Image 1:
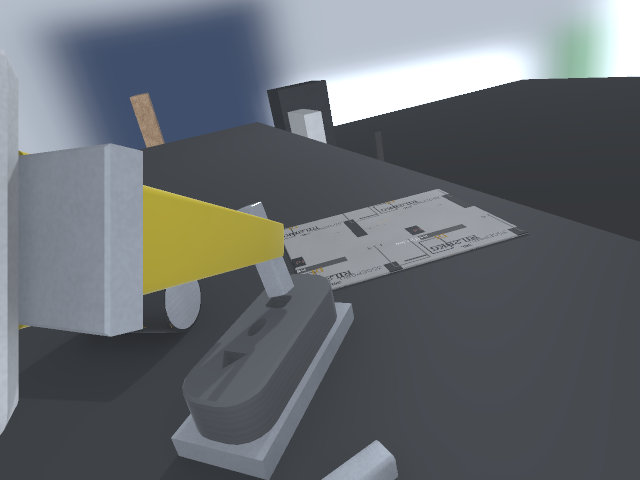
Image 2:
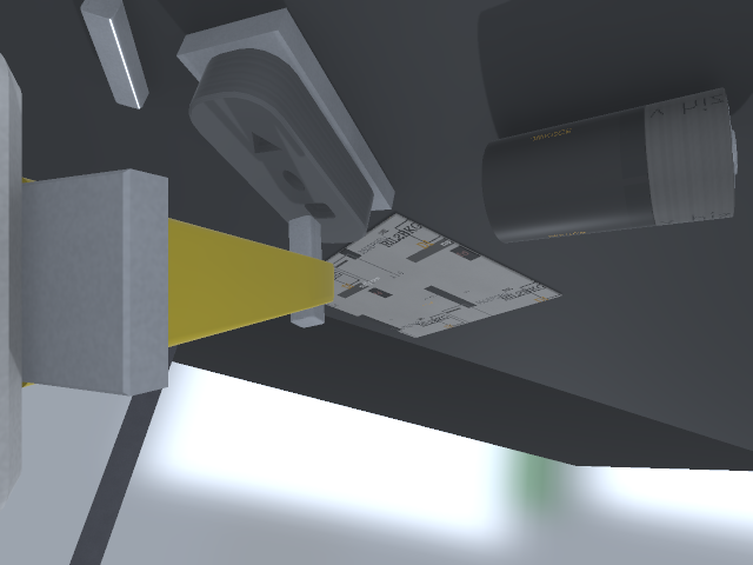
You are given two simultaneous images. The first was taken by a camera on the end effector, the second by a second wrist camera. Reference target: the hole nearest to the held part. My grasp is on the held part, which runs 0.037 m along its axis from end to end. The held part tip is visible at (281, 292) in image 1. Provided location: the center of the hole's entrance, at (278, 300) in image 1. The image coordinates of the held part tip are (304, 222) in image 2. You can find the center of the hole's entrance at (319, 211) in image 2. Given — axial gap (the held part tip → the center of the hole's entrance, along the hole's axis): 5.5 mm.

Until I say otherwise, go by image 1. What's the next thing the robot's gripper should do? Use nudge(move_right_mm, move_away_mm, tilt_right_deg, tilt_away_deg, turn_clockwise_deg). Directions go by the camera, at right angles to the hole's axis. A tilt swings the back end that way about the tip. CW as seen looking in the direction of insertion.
nudge(-2.1, 3.4, 7, -13, 0)
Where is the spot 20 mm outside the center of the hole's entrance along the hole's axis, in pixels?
(267, 258)
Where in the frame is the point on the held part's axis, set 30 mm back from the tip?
(253, 222)
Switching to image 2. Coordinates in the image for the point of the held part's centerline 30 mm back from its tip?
(307, 303)
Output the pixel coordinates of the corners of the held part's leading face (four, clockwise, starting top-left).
(286, 220), (309, 213), (322, 224), (300, 231)
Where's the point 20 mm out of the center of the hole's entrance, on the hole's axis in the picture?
(306, 261)
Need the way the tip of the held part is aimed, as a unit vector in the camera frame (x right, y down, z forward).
[-0.08, -0.92, 0.38]
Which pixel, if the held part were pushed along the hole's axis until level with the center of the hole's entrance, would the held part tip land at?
(308, 209)
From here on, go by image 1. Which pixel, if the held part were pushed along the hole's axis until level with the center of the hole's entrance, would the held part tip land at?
(284, 303)
